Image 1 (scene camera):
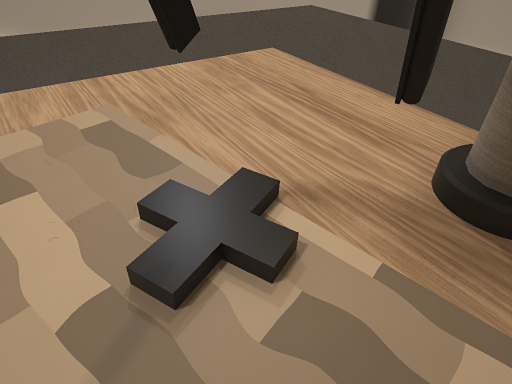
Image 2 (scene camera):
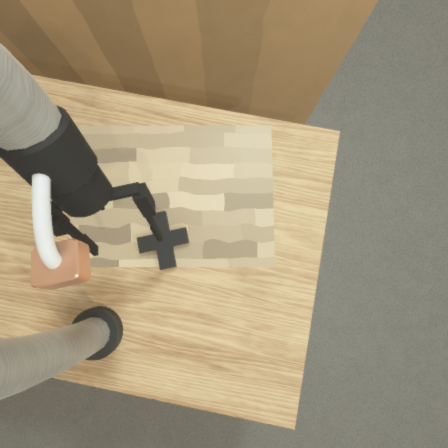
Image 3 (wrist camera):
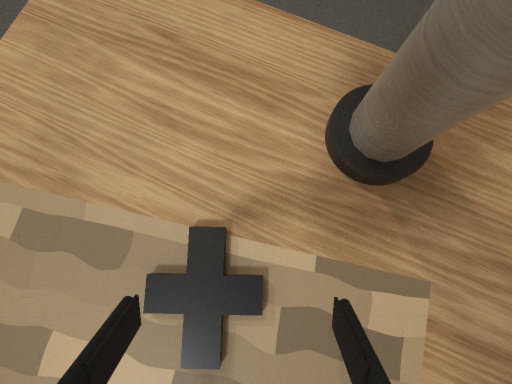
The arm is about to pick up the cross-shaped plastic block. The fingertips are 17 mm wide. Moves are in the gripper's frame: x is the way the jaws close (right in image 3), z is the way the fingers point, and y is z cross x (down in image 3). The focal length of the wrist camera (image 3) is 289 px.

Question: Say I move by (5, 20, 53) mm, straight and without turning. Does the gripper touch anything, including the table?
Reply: No.
